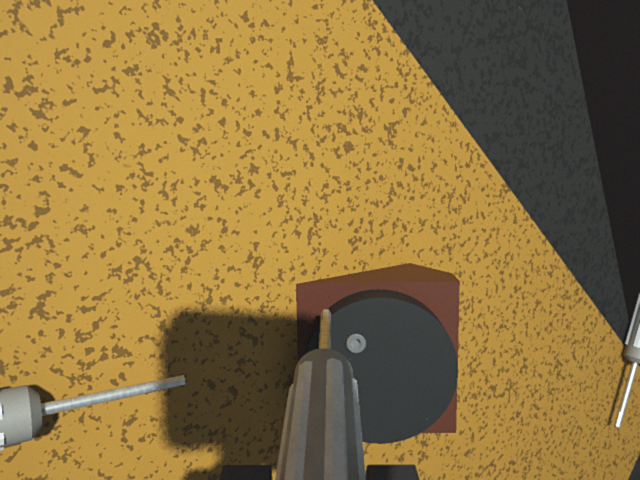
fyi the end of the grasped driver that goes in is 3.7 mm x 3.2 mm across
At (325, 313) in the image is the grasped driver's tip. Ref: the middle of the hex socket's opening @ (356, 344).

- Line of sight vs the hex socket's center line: 21.1°
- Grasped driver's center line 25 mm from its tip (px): (325, 341)
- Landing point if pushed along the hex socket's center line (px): (326, 305)
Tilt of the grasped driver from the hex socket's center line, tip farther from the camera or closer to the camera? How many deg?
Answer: 3.1° closer
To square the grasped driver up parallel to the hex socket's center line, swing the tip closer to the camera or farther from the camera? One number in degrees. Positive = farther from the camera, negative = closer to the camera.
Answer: 3.1
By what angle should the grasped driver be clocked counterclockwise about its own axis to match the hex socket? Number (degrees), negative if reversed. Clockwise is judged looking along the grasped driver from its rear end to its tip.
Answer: 1.3
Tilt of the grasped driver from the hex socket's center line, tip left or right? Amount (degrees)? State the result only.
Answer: 0.4° right
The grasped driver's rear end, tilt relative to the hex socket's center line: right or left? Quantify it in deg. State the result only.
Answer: 0.4° left
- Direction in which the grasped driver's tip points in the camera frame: [0.02, -0.23, 0.97]
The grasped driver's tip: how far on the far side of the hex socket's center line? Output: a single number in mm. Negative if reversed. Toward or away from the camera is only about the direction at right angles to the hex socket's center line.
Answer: -15.8
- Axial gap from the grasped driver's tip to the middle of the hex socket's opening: 9.1 mm
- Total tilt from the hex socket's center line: 3.1°
